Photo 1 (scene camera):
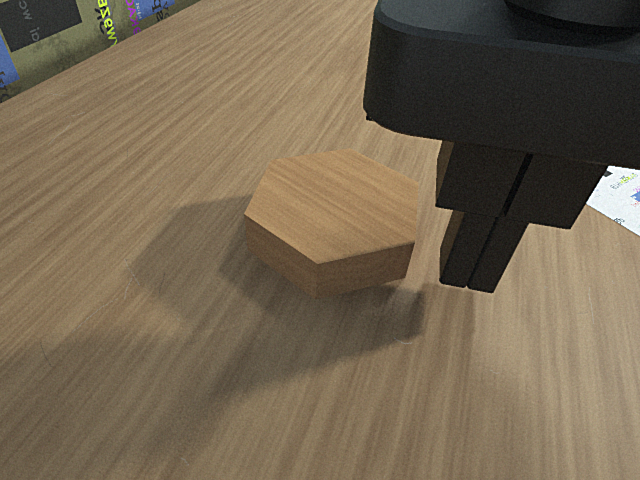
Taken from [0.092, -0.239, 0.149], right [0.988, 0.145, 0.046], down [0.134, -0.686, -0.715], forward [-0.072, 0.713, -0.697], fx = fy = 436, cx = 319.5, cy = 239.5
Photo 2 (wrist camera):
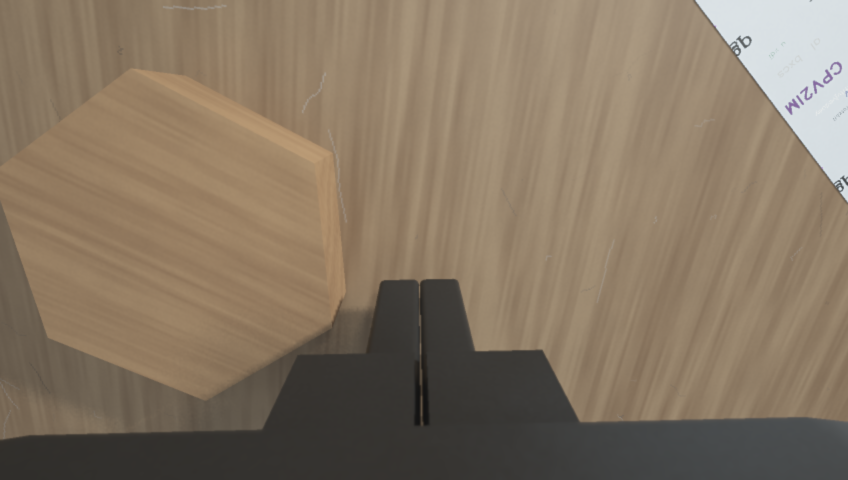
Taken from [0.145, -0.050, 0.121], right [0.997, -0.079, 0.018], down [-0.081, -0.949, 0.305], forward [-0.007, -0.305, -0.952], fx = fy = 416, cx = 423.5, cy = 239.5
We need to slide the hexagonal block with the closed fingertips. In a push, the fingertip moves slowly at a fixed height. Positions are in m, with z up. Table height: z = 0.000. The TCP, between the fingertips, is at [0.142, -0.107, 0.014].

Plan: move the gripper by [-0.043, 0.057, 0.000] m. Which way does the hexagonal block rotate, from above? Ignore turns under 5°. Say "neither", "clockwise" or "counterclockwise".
counterclockwise

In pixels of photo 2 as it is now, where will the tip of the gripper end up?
[226, 121]

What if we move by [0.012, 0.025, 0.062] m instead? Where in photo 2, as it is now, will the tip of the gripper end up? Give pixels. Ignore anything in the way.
[499, 366]

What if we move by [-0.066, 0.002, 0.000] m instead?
[190, 327]

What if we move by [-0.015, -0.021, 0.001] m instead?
[377, 384]
